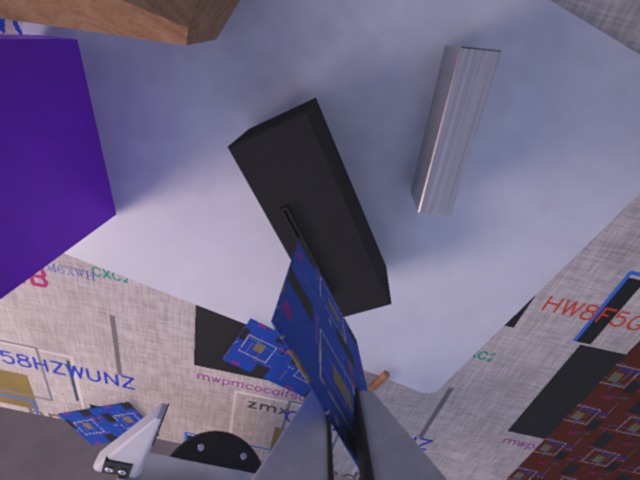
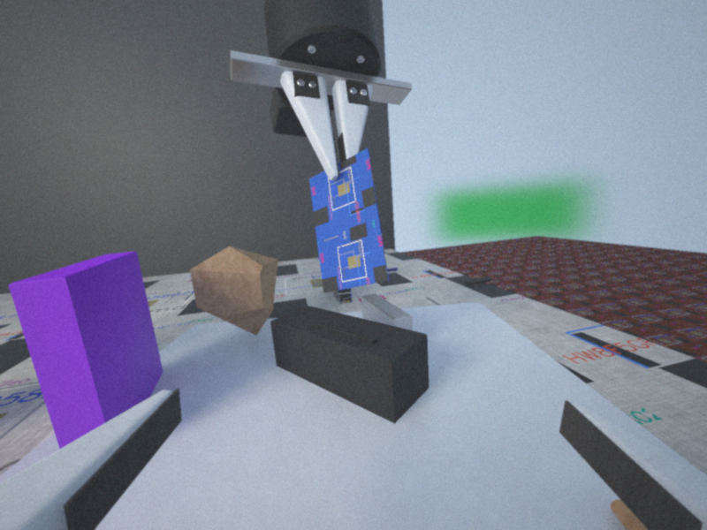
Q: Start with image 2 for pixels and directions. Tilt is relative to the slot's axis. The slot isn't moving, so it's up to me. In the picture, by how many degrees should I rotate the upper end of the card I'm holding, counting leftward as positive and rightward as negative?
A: -3°
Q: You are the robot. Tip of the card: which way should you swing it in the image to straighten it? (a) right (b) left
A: b
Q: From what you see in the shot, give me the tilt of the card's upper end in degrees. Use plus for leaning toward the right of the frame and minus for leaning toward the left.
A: -3°
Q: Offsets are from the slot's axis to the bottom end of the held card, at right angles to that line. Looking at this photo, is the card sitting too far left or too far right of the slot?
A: It's sitting too far right.
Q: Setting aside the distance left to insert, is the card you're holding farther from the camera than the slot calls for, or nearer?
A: Farther
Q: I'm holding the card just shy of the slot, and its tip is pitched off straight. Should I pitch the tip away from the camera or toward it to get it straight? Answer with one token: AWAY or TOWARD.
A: AWAY
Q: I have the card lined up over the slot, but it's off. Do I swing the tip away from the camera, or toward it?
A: Away from the camera.
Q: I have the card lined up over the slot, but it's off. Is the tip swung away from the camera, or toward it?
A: Toward the camera.
